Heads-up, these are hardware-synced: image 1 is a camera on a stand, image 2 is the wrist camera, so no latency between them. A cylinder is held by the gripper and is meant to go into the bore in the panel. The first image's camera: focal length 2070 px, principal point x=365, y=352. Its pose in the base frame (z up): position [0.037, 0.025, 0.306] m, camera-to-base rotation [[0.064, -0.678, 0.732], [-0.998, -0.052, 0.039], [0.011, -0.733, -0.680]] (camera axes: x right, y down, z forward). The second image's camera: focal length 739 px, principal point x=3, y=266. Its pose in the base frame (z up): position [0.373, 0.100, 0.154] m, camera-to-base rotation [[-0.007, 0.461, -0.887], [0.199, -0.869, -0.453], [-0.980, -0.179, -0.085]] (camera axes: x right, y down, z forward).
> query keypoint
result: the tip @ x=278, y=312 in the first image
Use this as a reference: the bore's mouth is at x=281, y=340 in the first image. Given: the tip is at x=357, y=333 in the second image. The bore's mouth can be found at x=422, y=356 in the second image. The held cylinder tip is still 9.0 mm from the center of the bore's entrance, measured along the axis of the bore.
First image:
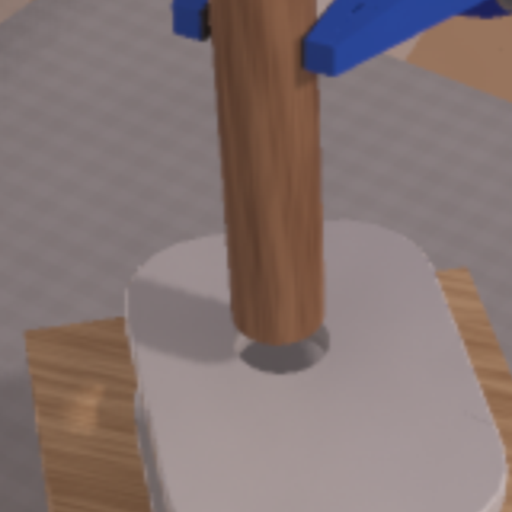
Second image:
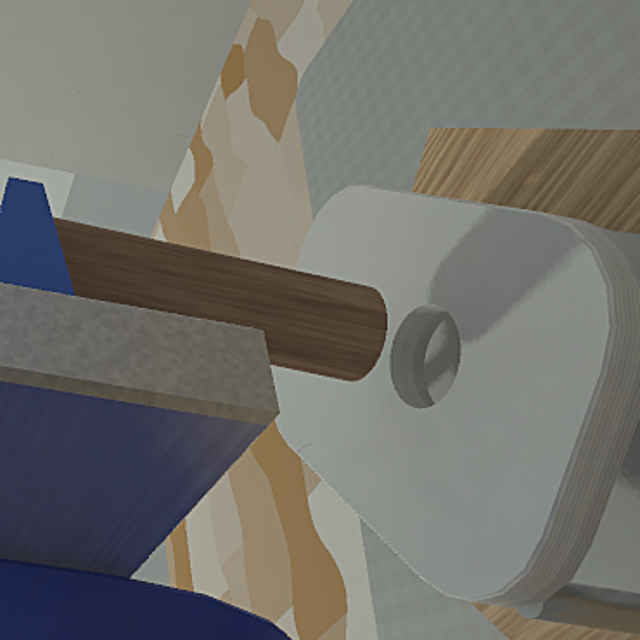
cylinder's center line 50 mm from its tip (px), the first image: x=265, y=53
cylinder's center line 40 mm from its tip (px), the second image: x=102, y=278

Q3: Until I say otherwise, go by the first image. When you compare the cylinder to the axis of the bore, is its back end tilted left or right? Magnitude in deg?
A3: left, 1°

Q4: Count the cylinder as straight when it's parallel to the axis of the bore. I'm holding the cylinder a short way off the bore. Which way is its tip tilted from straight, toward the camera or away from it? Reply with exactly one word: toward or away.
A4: away
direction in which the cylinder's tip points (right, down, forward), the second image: [0.98, 0.21, 0.06]
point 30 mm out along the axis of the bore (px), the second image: x=231, y=321
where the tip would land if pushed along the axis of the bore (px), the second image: x=412, y=343

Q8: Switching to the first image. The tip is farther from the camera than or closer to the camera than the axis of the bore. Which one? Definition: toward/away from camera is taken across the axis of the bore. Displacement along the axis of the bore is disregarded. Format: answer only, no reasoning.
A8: closer

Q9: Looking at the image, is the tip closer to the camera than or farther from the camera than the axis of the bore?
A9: closer
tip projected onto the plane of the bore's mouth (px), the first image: x=279, y=353

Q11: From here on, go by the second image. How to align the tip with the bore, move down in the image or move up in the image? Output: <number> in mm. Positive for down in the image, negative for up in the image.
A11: +2
